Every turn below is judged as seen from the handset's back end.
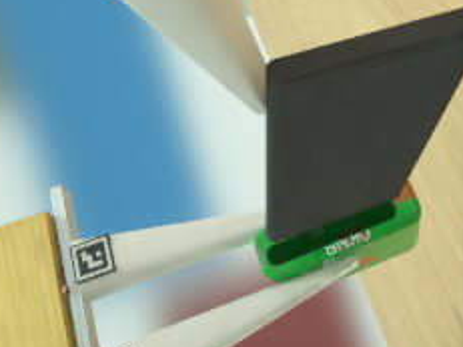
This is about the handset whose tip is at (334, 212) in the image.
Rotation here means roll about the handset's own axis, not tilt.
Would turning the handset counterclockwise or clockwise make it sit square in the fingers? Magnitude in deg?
clockwise, 17°
